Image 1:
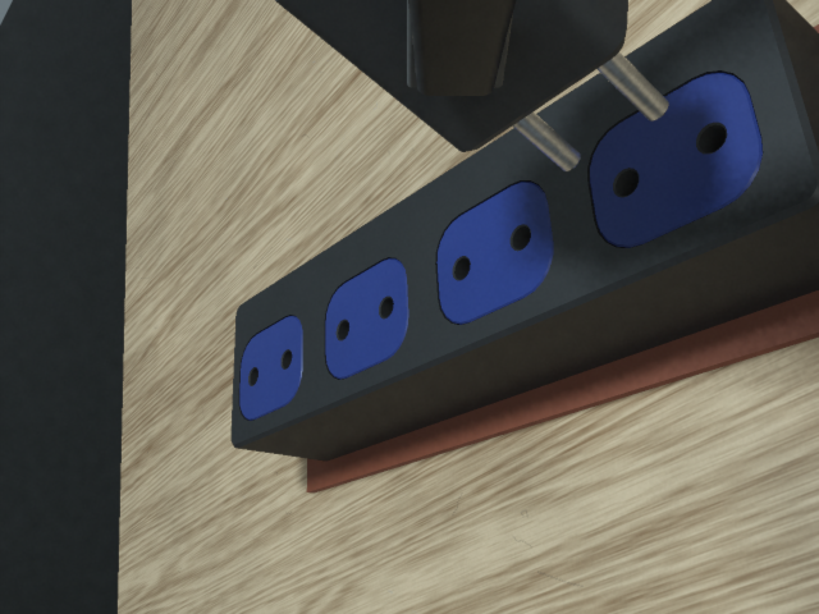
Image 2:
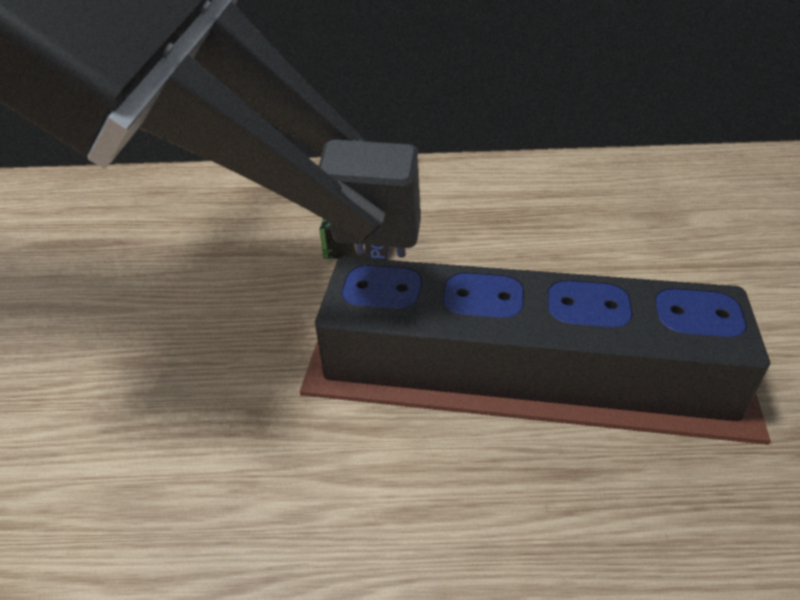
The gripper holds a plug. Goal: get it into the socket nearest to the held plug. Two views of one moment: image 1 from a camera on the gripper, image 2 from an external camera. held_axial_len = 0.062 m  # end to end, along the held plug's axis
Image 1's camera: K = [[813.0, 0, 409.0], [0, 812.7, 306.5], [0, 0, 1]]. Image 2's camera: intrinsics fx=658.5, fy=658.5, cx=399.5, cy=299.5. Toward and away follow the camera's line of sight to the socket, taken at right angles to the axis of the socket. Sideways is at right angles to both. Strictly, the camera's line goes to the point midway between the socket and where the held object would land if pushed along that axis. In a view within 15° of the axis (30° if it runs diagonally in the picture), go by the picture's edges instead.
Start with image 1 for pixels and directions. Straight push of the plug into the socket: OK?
No. Tilt the plug's back end 10° toward the bottom of the picture and 15° to the near side, pivoting on its tip. Shift the plug 1 mm toward the top of the picture and 2 mm to the far side. Then push it straight in.
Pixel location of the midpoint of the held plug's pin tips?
(614, 138)
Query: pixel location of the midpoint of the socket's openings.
(666, 161)
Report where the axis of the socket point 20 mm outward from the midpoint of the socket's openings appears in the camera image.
(604, 122)
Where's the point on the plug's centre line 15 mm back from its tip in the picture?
(559, 87)
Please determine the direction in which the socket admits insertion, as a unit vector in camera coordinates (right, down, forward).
[0.75, 0.23, 0.62]
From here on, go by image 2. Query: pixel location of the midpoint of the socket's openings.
(382, 286)
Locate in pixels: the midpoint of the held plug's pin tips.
(381, 252)
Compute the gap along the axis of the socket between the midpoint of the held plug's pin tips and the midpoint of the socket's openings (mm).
18
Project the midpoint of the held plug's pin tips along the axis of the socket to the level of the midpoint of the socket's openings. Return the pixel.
(383, 282)
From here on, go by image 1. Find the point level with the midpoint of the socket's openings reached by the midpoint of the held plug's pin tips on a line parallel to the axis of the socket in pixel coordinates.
(669, 172)
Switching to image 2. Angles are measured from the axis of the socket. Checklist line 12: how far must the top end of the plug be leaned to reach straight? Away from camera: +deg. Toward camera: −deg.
18°
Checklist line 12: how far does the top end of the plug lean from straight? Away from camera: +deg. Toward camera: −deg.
-18°
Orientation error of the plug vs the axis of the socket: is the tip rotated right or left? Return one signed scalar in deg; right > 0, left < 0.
3
